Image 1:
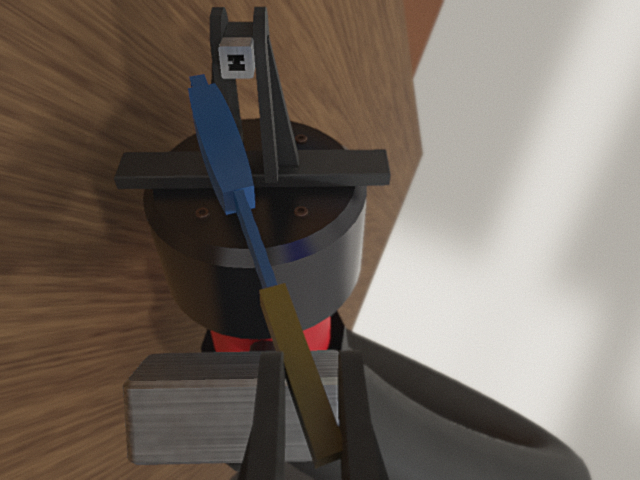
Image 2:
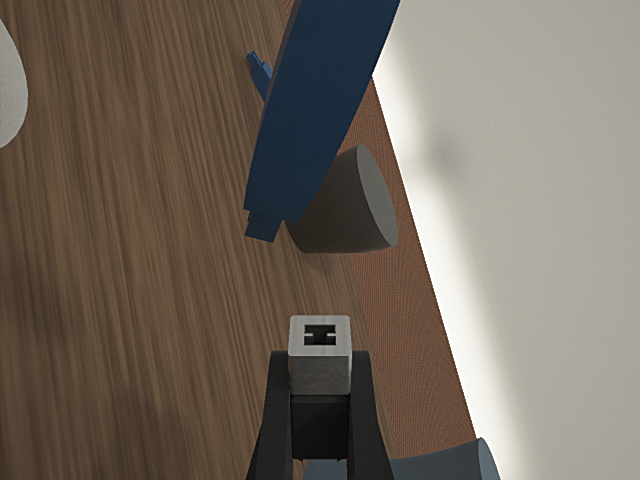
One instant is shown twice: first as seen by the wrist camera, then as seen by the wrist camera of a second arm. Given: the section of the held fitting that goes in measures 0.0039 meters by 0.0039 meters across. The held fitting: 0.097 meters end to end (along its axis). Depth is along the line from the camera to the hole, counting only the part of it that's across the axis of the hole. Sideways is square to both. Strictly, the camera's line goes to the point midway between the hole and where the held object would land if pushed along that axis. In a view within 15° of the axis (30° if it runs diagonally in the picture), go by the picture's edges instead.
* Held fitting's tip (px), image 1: (197, 81)
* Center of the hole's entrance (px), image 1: (236, 62)
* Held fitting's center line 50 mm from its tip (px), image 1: (251, 233)
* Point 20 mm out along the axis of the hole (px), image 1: (228, 91)
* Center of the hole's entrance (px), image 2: (319, 334)
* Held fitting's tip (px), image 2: (260, 229)
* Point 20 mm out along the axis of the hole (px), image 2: (319, 215)
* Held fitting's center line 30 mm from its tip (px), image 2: (335, 25)
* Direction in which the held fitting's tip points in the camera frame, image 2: [-0.32, 0.63, 0.71]
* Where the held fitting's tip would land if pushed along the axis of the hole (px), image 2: (266, 327)
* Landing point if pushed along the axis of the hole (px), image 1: (206, 57)
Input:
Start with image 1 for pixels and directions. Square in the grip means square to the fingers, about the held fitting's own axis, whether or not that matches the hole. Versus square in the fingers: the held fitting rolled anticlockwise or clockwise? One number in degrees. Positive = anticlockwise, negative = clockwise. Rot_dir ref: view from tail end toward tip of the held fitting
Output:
-3
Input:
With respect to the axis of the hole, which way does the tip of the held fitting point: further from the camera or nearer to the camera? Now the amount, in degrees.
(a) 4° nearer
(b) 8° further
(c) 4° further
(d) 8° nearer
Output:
d
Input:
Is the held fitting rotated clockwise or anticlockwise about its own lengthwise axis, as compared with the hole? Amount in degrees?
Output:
0°
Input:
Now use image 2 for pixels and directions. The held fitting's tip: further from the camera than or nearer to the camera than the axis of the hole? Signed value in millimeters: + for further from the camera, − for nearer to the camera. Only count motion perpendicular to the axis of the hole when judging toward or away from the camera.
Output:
2.1
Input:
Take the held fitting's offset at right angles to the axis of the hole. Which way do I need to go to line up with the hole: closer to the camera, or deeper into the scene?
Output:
Closer to the camera.
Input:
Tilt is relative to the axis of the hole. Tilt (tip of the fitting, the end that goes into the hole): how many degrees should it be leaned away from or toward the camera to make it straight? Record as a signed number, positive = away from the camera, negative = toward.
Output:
-18°
